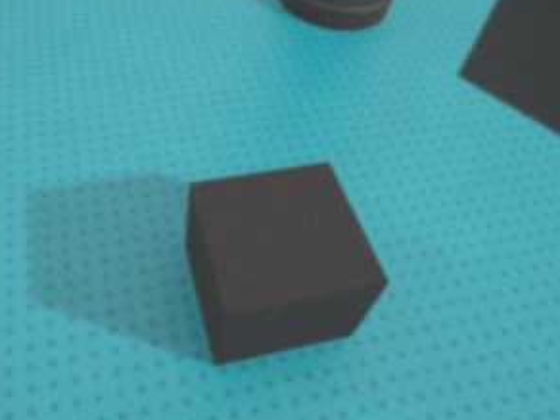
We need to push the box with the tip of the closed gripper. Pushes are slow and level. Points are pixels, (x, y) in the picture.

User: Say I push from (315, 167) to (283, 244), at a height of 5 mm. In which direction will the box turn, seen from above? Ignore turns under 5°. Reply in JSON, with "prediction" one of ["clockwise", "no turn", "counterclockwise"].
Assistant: {"prediction": "clockwise"}
